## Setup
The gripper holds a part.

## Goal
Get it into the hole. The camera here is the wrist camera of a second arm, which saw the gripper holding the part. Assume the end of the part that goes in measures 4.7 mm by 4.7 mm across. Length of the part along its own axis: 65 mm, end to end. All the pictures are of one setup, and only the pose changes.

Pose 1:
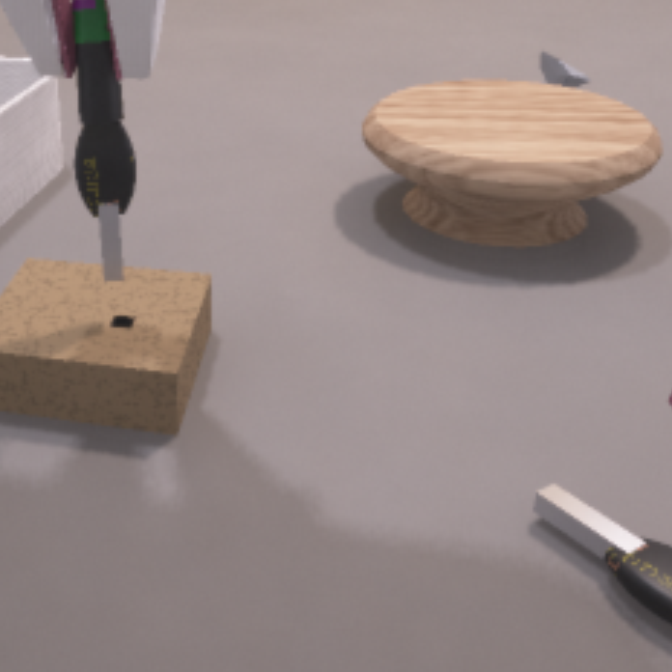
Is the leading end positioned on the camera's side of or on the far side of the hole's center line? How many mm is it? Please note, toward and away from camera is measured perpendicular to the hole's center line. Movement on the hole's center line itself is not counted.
far side, 2.2 mm

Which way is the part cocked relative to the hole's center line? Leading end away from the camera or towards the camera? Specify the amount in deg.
towards, 9.4 deg

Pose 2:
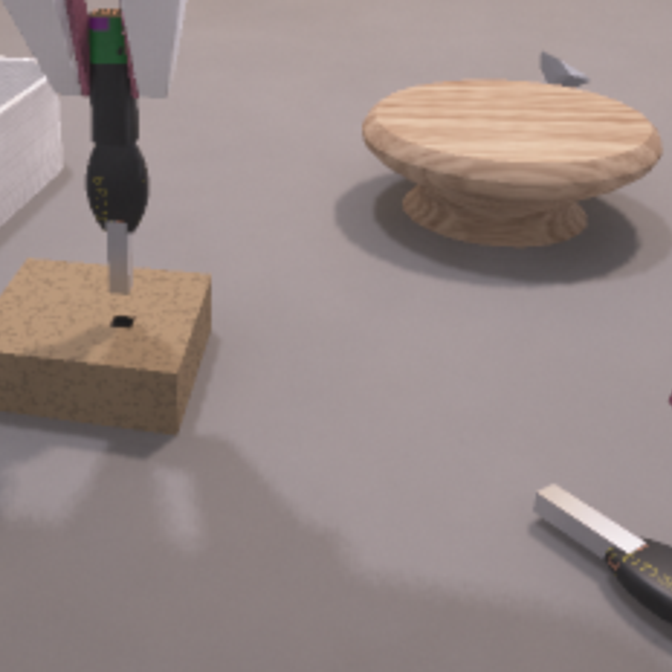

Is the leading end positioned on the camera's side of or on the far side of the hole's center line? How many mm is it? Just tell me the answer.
0.0 mm

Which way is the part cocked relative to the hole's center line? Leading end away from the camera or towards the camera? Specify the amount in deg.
0.0 deg

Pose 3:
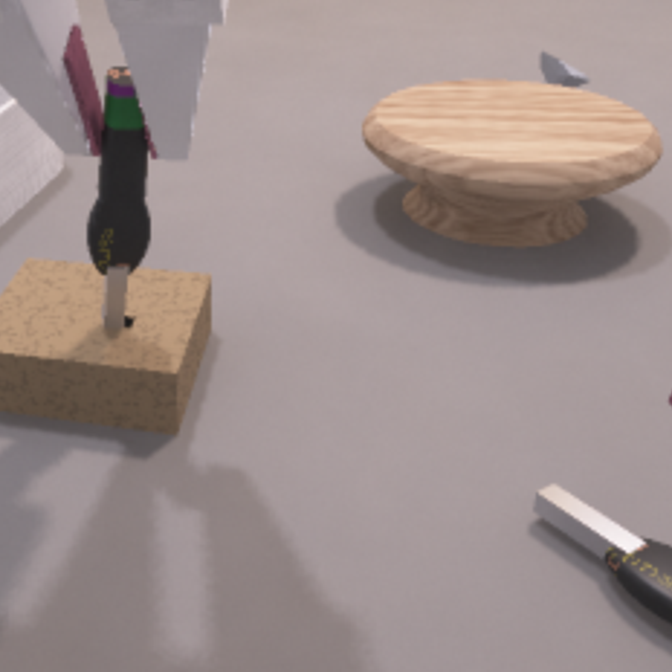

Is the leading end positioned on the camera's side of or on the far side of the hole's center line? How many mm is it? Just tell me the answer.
camera's side, 2.3 mm

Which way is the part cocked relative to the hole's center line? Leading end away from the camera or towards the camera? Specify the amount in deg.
away, 11.2 deg

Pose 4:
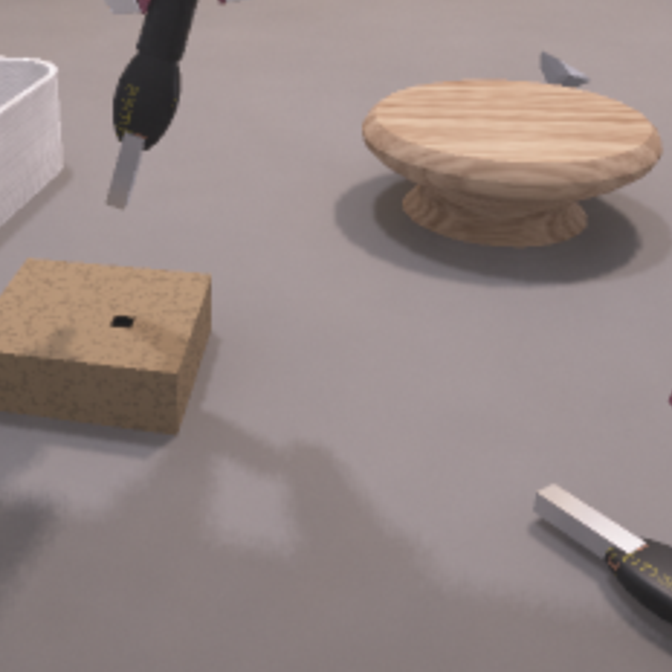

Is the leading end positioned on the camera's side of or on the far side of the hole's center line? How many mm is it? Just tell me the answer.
far side, 7.9 mm

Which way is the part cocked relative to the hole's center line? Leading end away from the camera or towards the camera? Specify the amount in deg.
away, 4.8 deg

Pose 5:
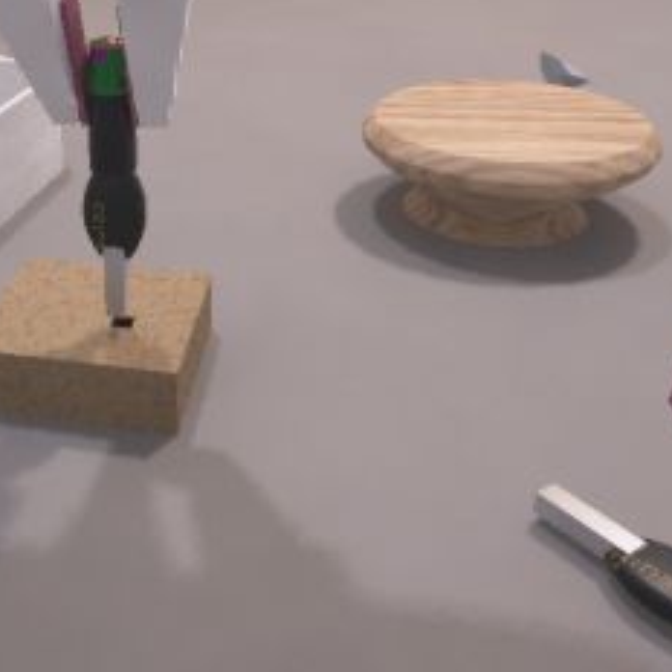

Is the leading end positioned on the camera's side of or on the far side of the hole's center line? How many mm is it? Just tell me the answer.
camera's side, 3.0 mm

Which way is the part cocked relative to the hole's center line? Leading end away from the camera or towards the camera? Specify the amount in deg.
away, 3.4 deg

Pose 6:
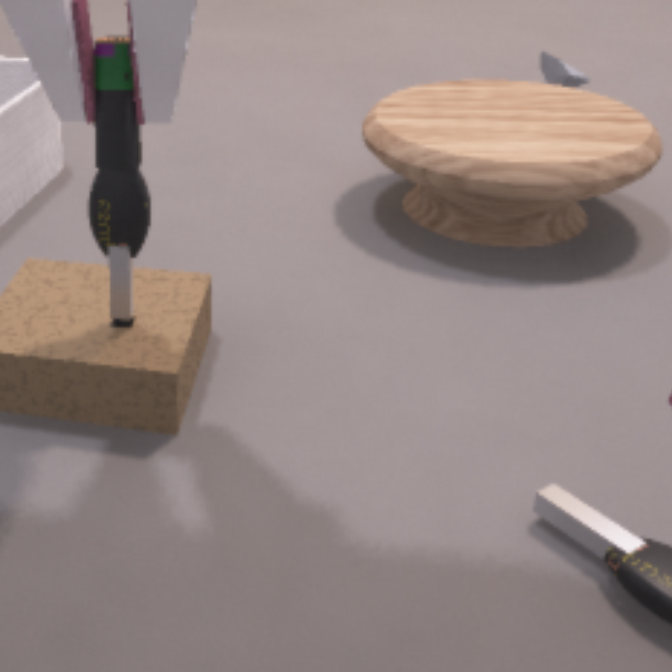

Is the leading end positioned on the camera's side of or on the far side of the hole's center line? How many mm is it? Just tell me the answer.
camera's side, 1.4 mm

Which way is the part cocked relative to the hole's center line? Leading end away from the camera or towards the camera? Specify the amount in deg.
towards, 2.9 deg

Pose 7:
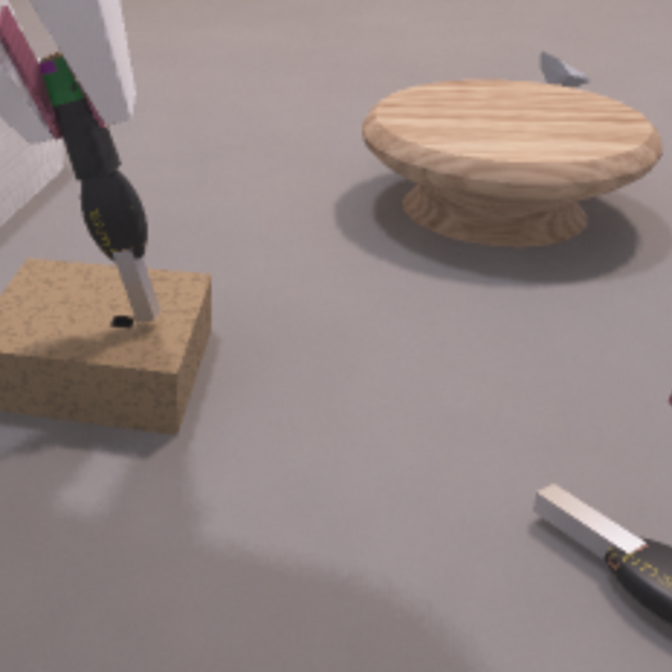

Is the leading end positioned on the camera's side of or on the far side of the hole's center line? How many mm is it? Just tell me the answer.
camera's side, 2.2 mm

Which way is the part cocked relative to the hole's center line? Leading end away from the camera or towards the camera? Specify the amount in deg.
towards, 4.6 deg

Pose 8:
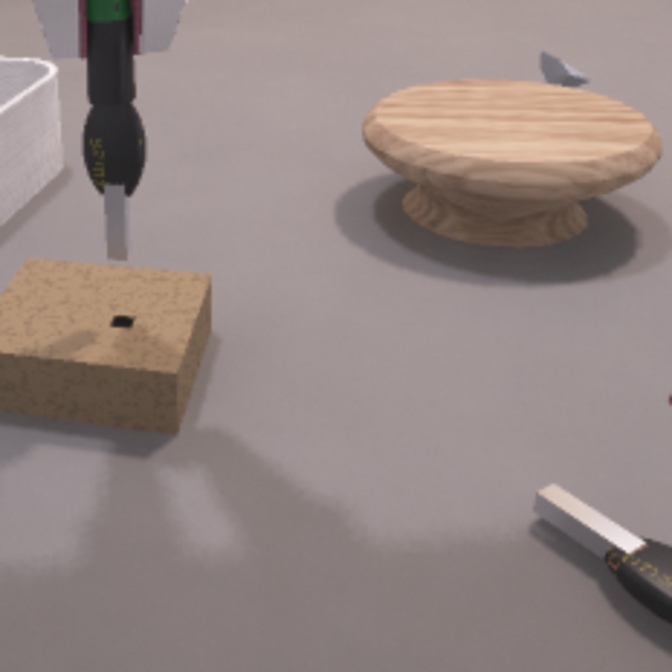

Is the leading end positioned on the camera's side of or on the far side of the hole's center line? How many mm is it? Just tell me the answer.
far side, 1.6 mm

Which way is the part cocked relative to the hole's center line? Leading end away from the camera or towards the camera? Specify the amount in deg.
towards, 1.3 deg
